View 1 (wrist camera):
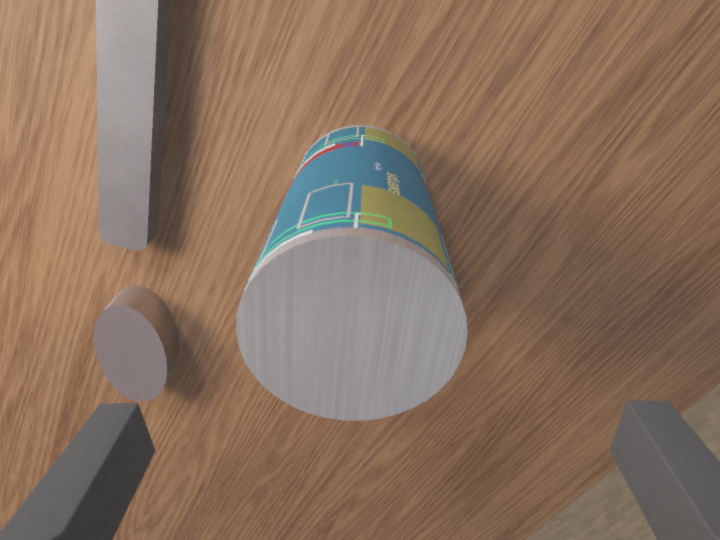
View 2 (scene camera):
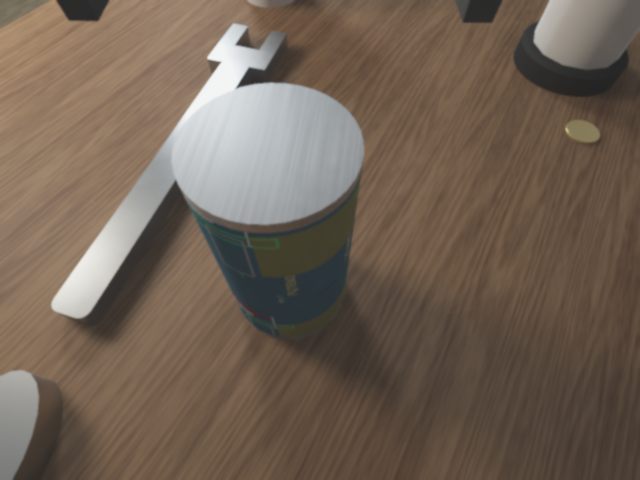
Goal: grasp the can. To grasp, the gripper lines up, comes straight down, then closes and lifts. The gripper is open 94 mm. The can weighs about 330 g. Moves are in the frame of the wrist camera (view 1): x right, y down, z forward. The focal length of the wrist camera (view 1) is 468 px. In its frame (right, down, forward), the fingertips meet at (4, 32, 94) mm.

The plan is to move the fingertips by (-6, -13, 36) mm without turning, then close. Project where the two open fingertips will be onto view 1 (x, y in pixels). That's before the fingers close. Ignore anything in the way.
(182, 337) and (522, 333)

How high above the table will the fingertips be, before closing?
125 mm

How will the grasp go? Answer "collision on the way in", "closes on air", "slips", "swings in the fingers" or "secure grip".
closes on air

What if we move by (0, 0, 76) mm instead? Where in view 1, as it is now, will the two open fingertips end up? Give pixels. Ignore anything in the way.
(241, 358) and (501, 355)

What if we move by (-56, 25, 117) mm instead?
(140, 395) and (347, 394)

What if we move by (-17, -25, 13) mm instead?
(98, 300) and (509, 295)

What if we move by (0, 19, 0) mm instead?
(147, 522) and (617, 524)

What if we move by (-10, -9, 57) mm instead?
(196, 339) and (487, 336)

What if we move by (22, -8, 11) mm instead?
(266, 374) and (687, 371)

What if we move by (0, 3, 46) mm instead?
(216, 386) and (531, 384)

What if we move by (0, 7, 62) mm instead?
(231, 386) and (513, 384)
